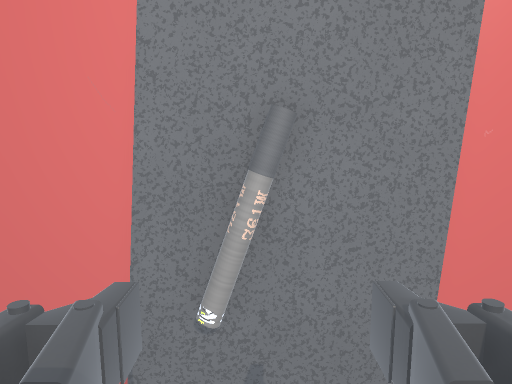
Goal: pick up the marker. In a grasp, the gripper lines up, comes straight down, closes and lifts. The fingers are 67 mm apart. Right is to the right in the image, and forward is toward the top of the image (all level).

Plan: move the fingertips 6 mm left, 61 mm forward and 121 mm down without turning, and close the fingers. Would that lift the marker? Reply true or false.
true

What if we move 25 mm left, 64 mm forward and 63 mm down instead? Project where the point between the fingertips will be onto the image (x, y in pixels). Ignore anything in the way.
(197, 104)

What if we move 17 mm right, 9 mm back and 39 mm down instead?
(299, 288)

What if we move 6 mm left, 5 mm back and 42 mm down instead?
(240, 276)

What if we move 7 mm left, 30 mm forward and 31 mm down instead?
(237, 196)
